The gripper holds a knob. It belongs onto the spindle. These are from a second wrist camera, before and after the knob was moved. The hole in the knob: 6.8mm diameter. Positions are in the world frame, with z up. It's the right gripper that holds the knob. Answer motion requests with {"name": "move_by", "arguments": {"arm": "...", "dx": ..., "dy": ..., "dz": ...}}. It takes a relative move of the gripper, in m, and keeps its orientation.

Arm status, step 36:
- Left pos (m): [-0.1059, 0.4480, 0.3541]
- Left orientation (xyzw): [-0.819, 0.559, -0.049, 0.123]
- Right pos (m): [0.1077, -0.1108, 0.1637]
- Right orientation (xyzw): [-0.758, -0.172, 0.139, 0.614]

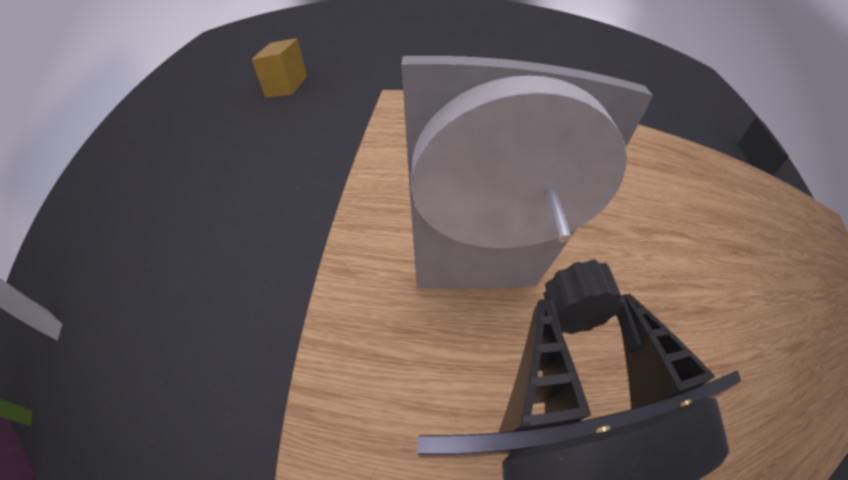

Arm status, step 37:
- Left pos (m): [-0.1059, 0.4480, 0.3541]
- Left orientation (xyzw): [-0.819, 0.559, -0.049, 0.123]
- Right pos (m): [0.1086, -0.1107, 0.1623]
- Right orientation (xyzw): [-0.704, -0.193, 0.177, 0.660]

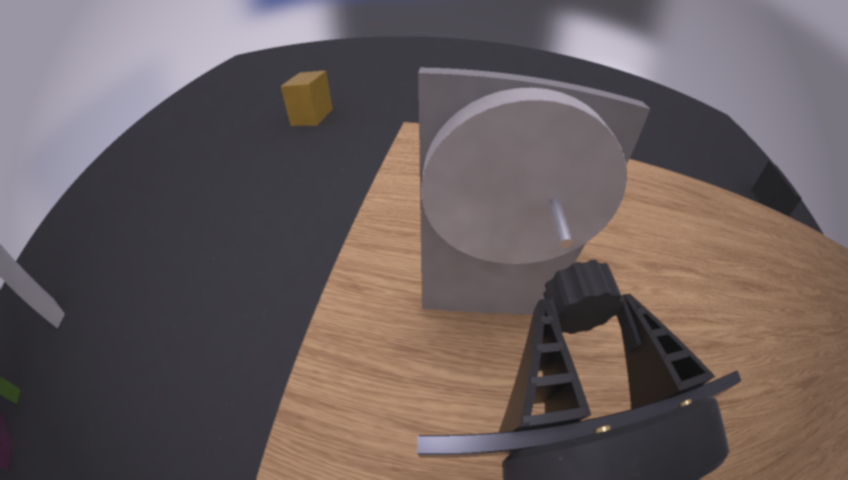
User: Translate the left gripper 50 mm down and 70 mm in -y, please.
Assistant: {"name": "move_by", "arguments": {"arm": "left", "dx": 0.0000, "dy": -0.0700, "dz": -0.0500}}
